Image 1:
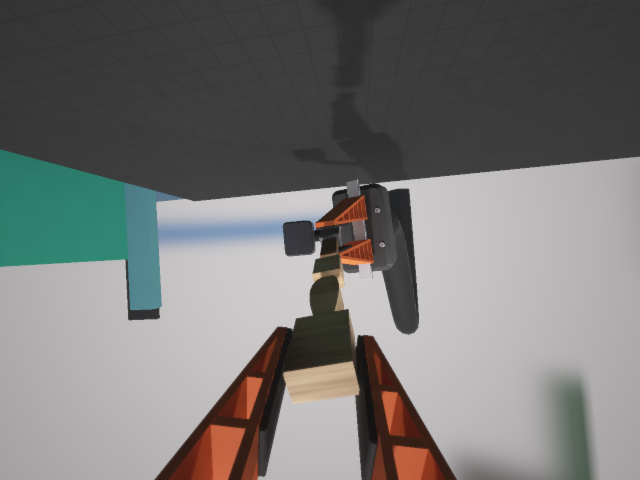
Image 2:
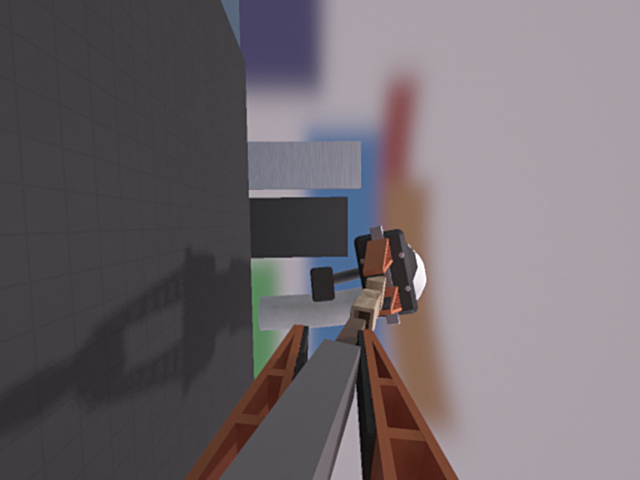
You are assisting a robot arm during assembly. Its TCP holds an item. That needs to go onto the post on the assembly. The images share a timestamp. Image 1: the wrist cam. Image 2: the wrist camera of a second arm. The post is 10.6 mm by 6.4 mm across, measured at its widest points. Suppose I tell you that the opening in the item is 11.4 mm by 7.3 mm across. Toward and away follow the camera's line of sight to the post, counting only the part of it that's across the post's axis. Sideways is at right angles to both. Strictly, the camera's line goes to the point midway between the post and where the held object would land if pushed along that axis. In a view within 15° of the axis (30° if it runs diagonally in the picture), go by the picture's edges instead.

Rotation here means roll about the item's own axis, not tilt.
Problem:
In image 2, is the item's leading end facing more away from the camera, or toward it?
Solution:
toward

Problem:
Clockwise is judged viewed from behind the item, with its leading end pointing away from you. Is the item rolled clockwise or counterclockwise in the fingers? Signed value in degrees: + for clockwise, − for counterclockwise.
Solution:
-18

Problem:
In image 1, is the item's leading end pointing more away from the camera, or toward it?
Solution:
away

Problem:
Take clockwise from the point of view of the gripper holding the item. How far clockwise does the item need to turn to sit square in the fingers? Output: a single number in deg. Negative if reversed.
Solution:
18

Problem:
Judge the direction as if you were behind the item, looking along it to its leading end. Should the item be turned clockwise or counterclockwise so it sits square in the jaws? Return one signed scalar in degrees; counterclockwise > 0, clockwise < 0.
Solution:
-18
